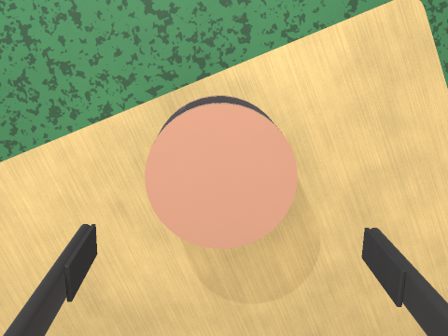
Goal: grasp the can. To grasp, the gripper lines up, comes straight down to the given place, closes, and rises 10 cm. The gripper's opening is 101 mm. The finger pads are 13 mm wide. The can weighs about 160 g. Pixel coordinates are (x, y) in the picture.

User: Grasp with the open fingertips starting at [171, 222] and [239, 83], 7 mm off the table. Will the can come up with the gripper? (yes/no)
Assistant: yes
